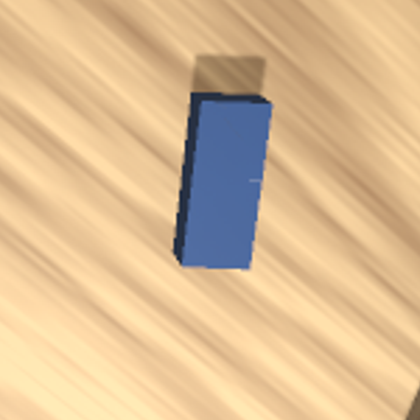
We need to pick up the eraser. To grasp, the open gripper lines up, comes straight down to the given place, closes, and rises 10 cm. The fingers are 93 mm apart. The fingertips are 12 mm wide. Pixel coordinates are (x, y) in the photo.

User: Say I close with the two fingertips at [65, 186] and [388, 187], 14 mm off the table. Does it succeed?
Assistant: No
